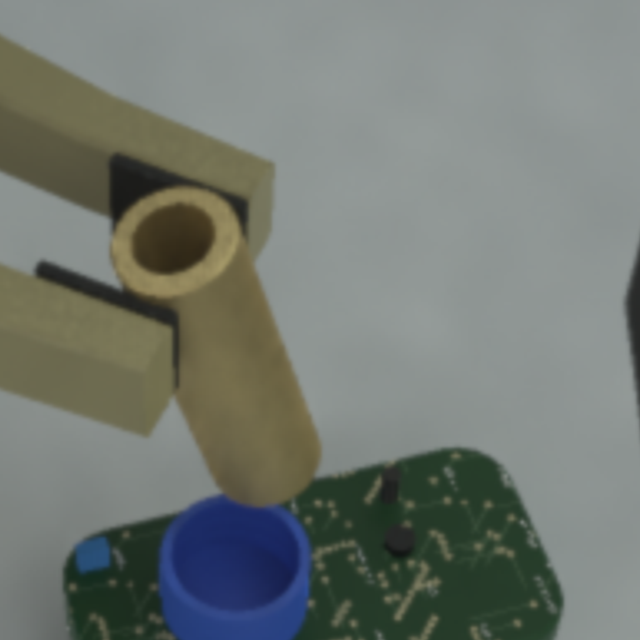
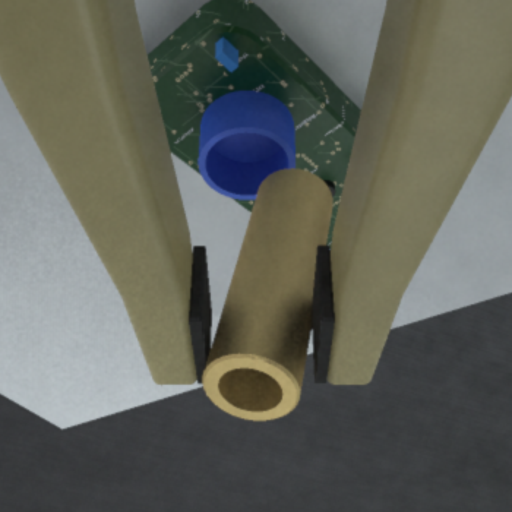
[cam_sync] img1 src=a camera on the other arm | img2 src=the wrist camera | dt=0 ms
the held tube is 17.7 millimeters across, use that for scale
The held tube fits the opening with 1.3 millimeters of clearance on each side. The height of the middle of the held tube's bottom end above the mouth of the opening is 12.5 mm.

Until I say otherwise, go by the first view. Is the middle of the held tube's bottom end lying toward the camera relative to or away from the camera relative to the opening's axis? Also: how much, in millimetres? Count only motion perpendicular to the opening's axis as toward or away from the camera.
10.5 mm away

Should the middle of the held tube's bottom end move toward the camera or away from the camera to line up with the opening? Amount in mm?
10.5 mm toward

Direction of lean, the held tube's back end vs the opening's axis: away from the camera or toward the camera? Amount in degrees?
4.9° toward

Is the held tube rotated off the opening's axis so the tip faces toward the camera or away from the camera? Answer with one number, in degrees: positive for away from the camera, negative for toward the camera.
4.9

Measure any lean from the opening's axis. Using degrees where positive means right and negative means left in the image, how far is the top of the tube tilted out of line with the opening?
-13.7°

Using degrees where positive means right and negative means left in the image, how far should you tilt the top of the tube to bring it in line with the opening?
13.7°
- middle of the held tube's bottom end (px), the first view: (265, 456)
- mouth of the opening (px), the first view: (235, 555)
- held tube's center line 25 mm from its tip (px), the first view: (229, 371)
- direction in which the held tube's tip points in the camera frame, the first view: [0.24, 0.53, 0.82]
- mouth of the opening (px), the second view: (247, 165)
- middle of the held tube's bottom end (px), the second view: (294, 201)
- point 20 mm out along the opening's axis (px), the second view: (246, 227)
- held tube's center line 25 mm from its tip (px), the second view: (278, 270)
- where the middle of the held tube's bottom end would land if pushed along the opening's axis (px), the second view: (293, 163)
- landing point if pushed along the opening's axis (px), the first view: (262, 501)

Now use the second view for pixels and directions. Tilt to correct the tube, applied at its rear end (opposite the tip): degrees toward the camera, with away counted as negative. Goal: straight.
-11.1°

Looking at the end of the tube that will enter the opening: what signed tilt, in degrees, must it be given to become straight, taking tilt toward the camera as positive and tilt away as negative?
11.1°
